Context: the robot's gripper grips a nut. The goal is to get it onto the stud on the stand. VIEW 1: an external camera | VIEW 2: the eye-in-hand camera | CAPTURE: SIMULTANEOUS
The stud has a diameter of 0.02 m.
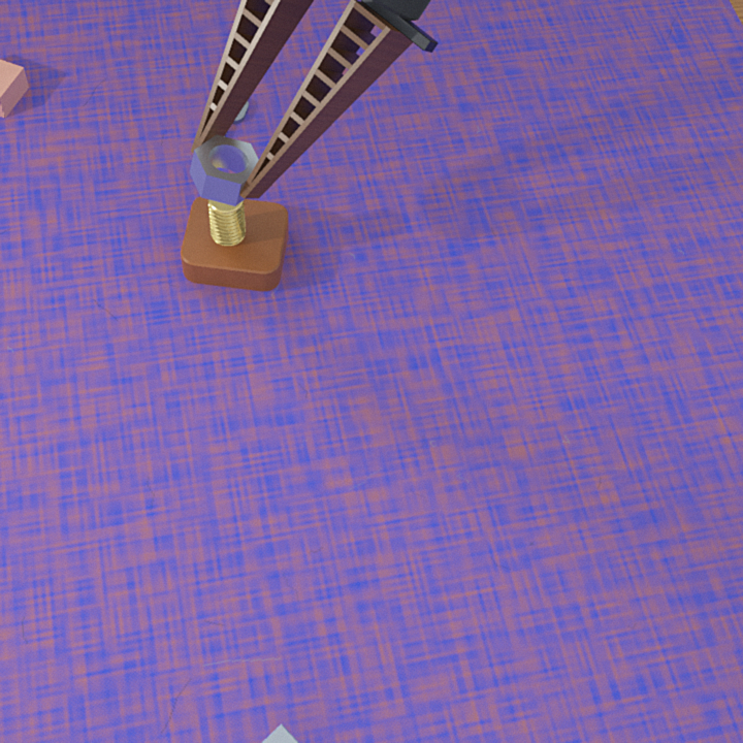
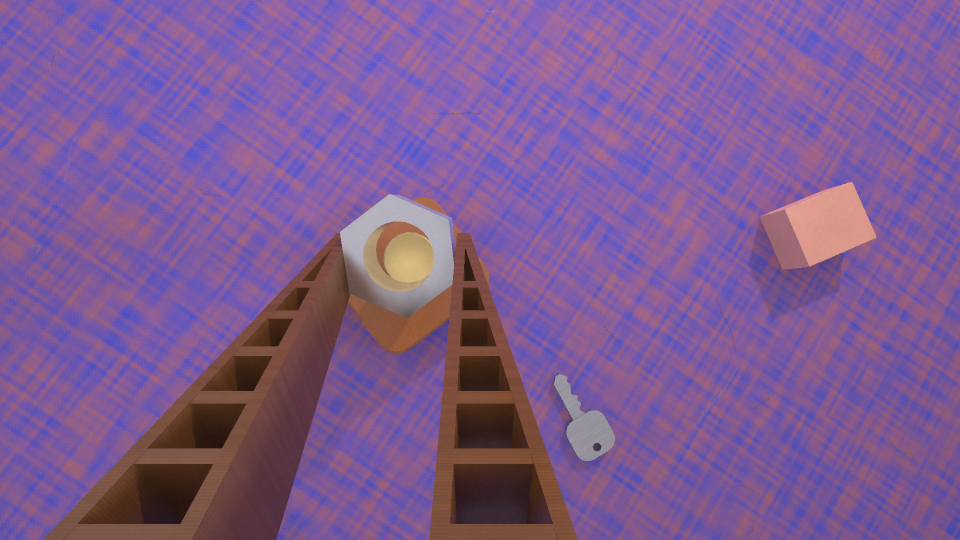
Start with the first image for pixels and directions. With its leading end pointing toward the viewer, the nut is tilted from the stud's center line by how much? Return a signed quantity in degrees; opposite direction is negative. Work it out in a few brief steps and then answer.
Leading end at [223, 181]
10 mm back along its center line: [226, 168]
If it were straight, that would be at [222, 169]
The difference has a component of 1.1 px away from the viewer
At about 1.45 px/mm, that's 1.1 / 1.45 = 0.8 mm
Its top leans asin(0.8 / 10) = 5° that way, so its leading end points toward the viewer
=> +5
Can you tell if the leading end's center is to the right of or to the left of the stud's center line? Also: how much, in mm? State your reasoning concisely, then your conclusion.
Leading end at [223, 181], stud at [225, 198]
Gap along the axis ≈ 14.4 mm
Pushed straight on, it lands at [224, 199]
Its miss has a component of 1.5 px to the left
Scale that way ≈ 1.83 px/mm
Offset = 1.5 / 1.83 = 0.8 mm
=> left, 0.8 mm
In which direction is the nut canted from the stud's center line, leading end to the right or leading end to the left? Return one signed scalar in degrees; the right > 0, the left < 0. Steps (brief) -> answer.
Leading end at [223, 181]
10 mm back along its center line: [226, 168]
If it were straight, that would be at [222, 169]
The difference has a component of 4.2 px to the right
At about 1.89 px/mm, that's 4.2 / 1.89 = 2.2 mm
Its top leans asin(2.2 / 10) = 13° that way, so its leading end points to the left
=> -13
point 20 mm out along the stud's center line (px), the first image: [224, 174]
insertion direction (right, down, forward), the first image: [-0.06, 0.51, 0.86]
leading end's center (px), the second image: [407, 251]
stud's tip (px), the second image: [410, 258]
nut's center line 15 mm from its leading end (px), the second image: [399, 256]
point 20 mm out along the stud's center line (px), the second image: [406, 252]
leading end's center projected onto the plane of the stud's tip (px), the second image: [410, 255]
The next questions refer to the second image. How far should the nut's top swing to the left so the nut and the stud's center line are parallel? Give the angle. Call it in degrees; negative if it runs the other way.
-5
